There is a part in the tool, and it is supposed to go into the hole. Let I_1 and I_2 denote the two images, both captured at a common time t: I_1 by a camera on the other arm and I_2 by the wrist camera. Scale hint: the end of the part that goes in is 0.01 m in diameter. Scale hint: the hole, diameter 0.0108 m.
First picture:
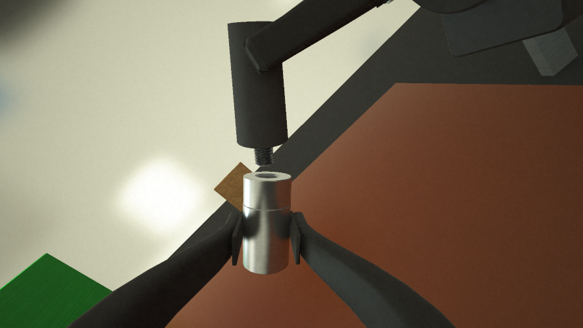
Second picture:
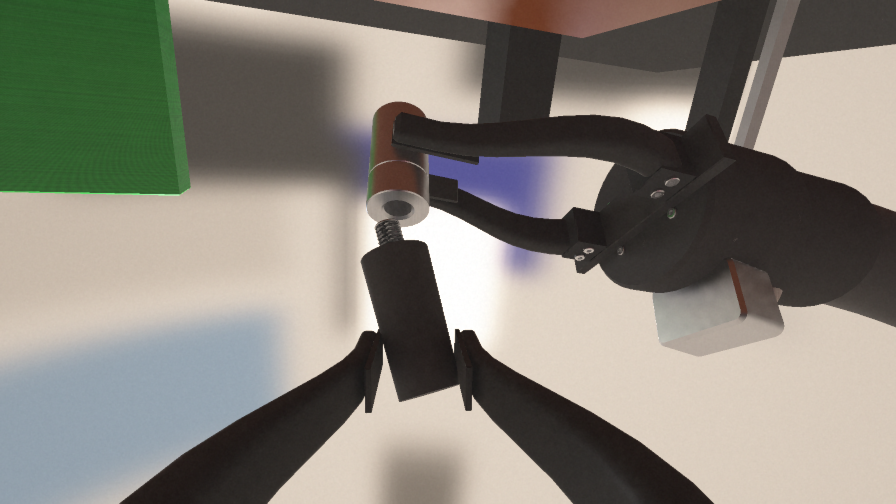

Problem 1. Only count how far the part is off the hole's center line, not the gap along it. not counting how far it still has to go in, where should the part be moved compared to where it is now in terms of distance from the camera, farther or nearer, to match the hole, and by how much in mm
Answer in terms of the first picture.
nearer, 4 mm
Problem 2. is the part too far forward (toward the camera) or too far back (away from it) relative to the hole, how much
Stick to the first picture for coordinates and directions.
too far back, 4 mm
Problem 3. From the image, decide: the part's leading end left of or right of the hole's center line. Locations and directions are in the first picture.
left
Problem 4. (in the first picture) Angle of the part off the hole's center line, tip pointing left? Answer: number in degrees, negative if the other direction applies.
-5
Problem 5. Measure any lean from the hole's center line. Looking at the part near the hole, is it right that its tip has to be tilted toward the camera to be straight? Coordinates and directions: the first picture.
Yes
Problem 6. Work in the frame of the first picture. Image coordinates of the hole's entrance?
(267, 175)
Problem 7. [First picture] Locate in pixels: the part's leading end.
(264, 162)
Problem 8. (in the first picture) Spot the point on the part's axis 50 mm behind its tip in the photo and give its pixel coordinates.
(256, 58)
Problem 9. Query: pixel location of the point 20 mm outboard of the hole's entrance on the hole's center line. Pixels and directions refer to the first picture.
(268, 136)
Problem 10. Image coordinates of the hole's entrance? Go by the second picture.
(397, 210)
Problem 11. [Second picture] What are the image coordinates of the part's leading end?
(386, 224)
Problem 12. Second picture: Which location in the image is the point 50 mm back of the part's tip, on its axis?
(420, 353)
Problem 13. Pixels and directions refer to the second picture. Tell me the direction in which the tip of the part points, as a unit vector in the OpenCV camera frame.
[-0.27, -0.91, 0.32]
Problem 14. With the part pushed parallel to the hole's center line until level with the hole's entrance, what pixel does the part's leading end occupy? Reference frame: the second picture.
(387, 211)
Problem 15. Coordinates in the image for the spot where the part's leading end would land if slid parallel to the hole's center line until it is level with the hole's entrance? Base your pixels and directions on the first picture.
(264, 174)
